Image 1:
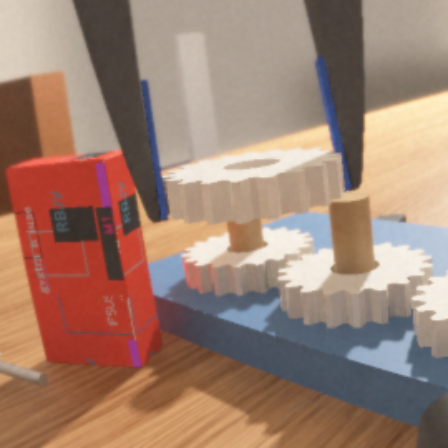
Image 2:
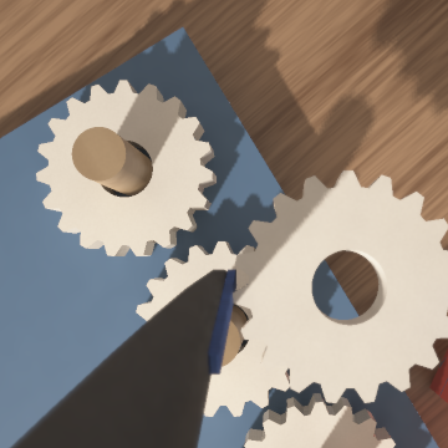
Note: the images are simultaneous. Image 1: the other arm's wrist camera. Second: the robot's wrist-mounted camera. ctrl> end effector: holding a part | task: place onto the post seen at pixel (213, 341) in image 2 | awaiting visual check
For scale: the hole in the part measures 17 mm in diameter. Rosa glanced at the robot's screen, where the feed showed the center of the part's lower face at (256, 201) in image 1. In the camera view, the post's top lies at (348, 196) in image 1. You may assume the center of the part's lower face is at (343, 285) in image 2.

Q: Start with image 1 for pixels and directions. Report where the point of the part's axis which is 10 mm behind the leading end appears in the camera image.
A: (251, 167)

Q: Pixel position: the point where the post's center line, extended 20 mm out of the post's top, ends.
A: (341, 136)

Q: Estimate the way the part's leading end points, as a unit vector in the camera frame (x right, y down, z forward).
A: [0.13, 0.98, 0.16]

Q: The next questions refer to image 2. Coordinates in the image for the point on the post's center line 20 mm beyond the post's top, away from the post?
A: (202, 354)

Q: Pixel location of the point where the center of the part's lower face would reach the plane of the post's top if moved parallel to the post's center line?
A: (340, 283)

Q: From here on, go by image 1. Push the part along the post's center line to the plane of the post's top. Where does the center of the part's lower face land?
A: (259, 222)

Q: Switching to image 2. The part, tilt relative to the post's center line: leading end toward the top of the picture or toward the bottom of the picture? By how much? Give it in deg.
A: 0 degrees

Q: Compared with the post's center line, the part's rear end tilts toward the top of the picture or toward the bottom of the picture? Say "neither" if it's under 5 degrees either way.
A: neither

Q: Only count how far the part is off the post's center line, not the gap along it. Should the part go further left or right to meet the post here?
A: left

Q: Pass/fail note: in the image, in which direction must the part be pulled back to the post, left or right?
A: Left

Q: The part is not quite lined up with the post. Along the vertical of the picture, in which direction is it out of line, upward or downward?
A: Upward

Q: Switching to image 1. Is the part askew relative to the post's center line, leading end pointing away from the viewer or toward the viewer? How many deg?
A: 0 degrees
